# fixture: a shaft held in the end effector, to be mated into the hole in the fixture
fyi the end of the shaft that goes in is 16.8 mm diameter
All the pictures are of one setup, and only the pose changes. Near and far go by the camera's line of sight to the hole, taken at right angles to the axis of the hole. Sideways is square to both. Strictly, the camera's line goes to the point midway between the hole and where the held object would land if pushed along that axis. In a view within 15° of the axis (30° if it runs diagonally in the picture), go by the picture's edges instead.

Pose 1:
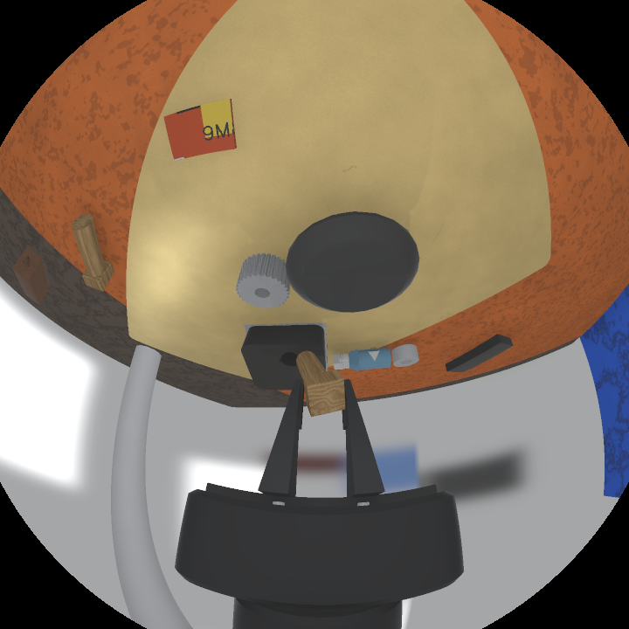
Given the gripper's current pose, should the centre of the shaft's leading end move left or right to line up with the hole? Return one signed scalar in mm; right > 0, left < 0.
-14
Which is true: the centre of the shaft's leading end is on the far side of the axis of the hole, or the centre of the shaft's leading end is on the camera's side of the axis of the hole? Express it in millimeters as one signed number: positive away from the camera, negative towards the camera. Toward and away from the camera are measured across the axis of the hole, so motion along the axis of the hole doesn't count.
-12
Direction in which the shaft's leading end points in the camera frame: [-0.22, -0.14, 0.97]
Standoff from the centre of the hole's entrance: 9 mm

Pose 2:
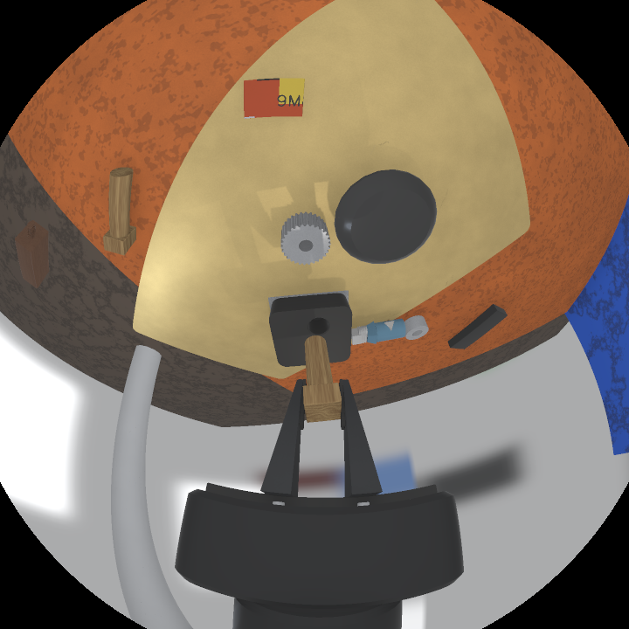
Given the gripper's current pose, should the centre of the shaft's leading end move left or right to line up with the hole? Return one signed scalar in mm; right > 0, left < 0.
5
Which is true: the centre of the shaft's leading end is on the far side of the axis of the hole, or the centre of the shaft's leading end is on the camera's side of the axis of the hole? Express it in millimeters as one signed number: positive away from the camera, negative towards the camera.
-4
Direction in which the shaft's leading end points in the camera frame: [-0.07, -0.53, 0.84]
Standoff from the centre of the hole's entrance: 28 mm

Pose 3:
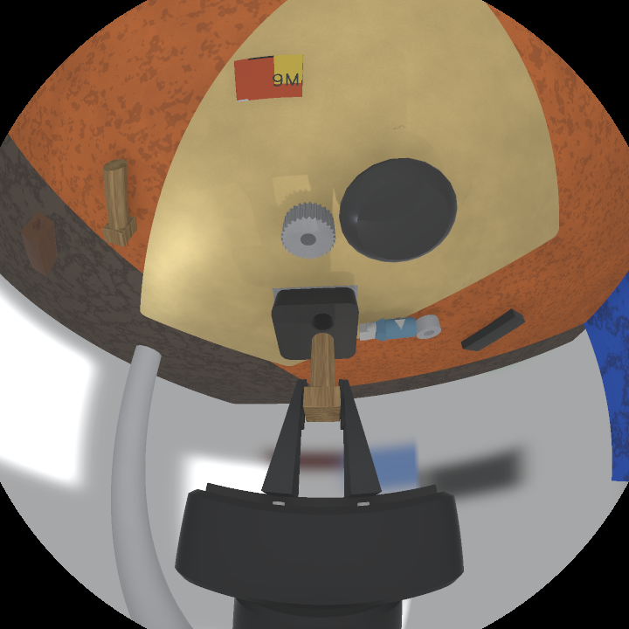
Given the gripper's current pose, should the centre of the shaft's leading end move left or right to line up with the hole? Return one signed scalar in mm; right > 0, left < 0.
0
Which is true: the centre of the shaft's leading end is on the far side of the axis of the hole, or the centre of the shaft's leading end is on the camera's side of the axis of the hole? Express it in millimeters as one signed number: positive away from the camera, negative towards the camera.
0
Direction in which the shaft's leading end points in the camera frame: [0.03, -0.60, 0.80]
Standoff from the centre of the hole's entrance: 22 mm

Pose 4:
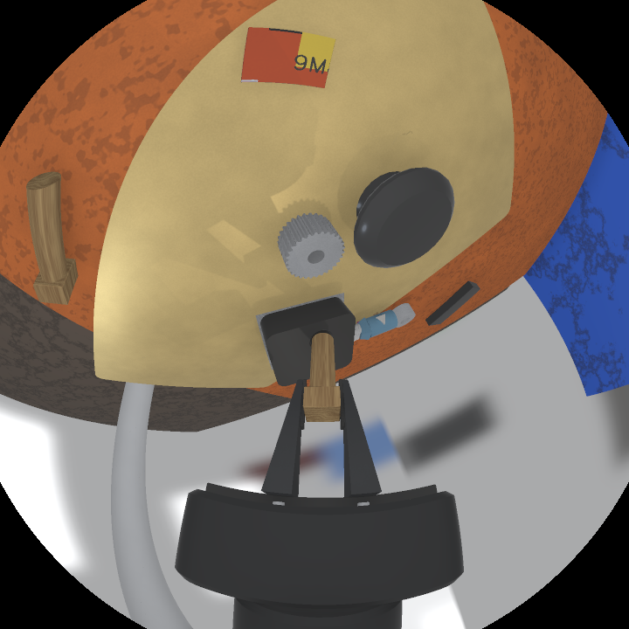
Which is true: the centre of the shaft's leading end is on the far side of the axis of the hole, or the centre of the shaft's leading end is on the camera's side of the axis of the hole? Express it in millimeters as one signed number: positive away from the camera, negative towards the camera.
-3
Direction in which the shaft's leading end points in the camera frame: [0.03, -0.60, 0.80]
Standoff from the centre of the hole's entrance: 5 mm

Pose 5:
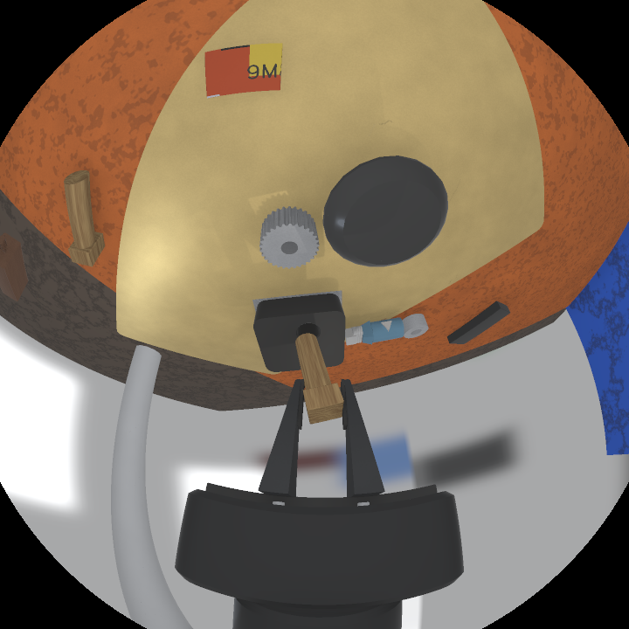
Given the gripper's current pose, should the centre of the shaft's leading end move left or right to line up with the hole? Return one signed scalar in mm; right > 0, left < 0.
2
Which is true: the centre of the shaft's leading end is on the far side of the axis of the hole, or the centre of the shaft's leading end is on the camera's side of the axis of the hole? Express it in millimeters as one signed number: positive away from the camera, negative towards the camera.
-1
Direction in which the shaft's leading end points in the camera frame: [-0.21, -0.59, 0.78]
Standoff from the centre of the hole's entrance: 11 mm

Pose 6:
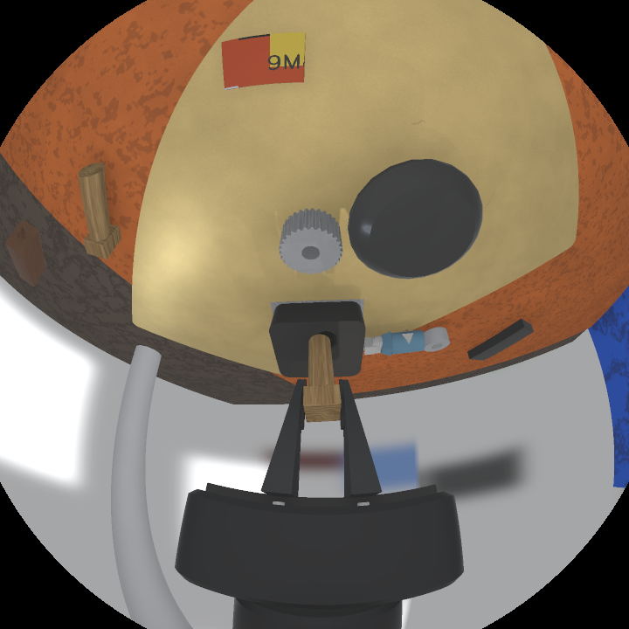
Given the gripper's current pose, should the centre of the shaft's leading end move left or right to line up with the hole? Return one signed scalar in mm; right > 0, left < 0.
5
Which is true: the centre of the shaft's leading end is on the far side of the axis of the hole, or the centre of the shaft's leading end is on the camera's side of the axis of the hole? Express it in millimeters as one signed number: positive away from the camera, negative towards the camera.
1
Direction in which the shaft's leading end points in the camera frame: [-0.01, -0.56, 0.83]
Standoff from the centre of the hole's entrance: 1 mm

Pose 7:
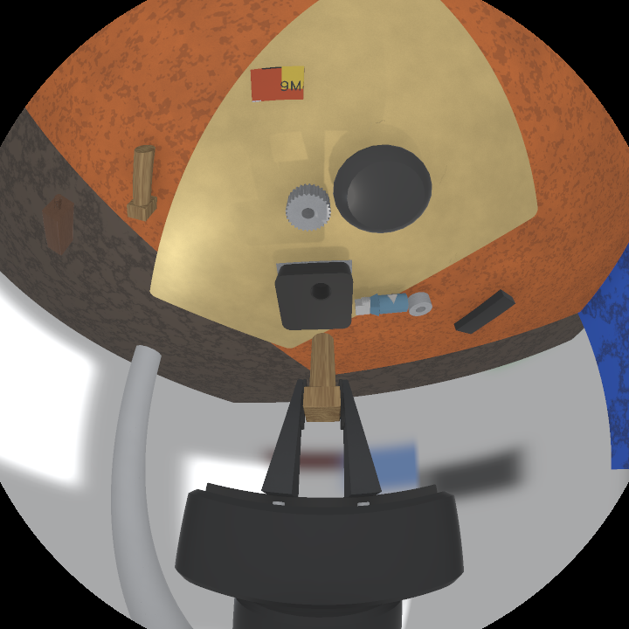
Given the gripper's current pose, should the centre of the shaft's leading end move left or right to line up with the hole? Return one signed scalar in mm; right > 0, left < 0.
-2
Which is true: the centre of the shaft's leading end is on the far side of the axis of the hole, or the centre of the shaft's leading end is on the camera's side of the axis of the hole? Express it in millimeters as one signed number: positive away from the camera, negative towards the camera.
10
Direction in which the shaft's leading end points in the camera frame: [0.03, -0.60, 0.80]
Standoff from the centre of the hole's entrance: 56 mm
